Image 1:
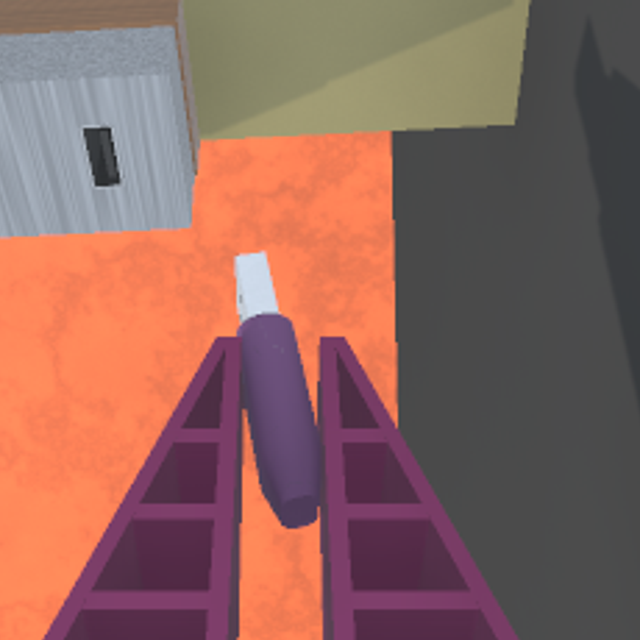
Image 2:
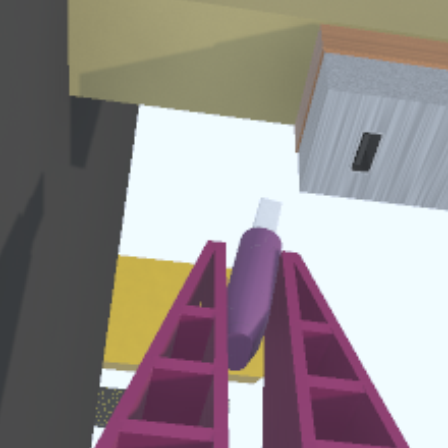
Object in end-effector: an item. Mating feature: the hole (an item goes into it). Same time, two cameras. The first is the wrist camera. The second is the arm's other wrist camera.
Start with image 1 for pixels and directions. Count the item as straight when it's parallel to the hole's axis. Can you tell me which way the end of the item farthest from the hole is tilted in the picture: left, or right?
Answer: Right
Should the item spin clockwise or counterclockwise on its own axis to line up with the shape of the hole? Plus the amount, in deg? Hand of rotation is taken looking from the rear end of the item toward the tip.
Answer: 3° counterclockwise
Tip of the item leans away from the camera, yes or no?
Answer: No
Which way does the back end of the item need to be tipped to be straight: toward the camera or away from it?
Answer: The back end needs to be tipped toward the camera.
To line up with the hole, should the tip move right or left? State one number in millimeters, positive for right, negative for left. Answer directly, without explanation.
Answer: -25
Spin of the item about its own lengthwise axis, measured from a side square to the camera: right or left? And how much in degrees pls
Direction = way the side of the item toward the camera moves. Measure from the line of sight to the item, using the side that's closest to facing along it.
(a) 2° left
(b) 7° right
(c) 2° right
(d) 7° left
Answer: b
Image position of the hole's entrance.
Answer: (102, 157)
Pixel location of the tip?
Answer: (250, 278)
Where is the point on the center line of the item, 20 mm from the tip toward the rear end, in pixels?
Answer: (273, 388)
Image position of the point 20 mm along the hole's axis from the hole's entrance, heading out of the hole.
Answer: (88, 233)
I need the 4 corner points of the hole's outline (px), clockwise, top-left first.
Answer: (82, 128), (110, 126), (121, 185), (94, 186)
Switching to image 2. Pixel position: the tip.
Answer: (265, 222)
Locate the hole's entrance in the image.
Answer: (366, 152)
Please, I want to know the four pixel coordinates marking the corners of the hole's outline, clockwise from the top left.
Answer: (363, 131), (382, 134), (368, 172), (350, 170)
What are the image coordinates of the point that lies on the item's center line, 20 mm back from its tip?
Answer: (251, 281)
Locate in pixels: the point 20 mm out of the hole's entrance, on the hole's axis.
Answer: (374, 210)
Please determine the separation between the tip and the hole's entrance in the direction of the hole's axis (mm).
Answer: 30
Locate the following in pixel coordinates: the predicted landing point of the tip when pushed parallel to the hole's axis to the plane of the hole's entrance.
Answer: (264, 132)
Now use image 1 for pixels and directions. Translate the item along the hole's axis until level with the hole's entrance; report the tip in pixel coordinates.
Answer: (251, 159)
